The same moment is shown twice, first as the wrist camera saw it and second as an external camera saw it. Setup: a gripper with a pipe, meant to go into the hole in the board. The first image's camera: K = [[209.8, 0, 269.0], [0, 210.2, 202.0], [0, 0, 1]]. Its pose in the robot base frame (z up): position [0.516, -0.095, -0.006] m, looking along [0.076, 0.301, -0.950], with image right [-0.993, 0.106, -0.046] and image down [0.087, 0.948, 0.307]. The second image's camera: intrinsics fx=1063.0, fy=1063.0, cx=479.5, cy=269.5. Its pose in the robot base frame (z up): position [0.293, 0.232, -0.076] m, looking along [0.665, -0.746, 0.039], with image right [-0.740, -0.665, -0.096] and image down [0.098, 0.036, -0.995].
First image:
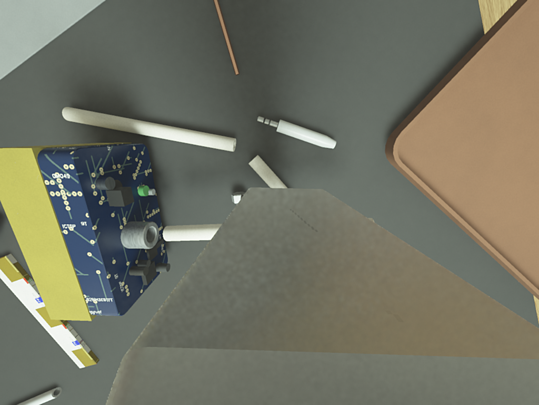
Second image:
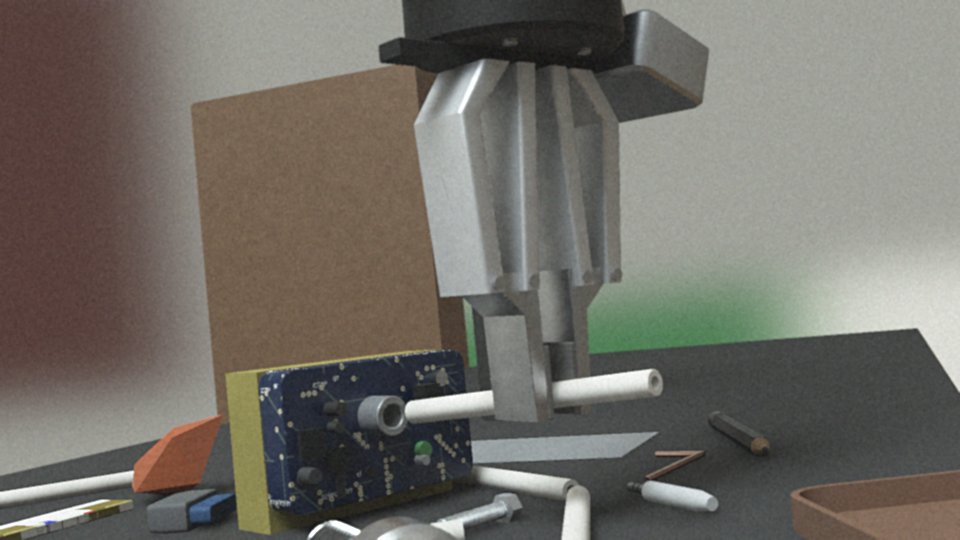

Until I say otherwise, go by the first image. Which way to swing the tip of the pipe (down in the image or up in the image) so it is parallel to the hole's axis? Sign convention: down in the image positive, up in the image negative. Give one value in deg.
-2

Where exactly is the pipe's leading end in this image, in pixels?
[167, 233]

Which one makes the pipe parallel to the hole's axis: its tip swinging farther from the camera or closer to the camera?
Closer

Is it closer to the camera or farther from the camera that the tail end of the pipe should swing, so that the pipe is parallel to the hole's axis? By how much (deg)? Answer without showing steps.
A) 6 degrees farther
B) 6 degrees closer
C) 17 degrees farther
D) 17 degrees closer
A

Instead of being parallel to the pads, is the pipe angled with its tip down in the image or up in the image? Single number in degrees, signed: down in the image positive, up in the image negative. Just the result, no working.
+7

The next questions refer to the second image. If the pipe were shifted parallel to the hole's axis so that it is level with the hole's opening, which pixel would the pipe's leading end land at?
[396, 412]

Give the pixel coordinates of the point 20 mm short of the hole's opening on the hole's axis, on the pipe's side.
[426, 416]

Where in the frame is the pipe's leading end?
[413, 412]

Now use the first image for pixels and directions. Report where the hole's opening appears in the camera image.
[151, 234]

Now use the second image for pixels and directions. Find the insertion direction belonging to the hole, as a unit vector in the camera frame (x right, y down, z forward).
[-0.67, 0.09, 0.73]

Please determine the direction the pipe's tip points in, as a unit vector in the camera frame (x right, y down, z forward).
[-0.72, 0.17, 0.67]

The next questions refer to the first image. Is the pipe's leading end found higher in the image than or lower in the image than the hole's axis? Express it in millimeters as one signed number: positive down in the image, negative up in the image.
-1.0

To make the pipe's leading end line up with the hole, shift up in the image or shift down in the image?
Down

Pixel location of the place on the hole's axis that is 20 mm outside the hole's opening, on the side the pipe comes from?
[185, 235]

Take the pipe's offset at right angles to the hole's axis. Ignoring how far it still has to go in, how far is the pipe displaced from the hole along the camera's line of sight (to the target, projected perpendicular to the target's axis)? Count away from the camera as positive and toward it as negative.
-1.8 mm

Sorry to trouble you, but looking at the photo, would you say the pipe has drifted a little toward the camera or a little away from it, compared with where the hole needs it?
toward

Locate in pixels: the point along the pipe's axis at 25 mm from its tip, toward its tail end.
[209, 231]

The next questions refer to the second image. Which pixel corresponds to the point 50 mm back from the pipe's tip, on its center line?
[511, 400]

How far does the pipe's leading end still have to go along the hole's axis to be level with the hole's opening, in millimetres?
10.4 mm

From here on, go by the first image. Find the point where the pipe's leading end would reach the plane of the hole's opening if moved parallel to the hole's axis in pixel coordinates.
[149, 233]

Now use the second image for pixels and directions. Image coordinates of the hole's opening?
[393, 415]

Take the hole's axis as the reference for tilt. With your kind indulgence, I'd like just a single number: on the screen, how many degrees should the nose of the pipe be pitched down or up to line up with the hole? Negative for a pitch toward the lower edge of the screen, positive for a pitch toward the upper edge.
+5°

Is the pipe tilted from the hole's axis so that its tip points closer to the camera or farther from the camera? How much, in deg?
Closer, 4 degrees
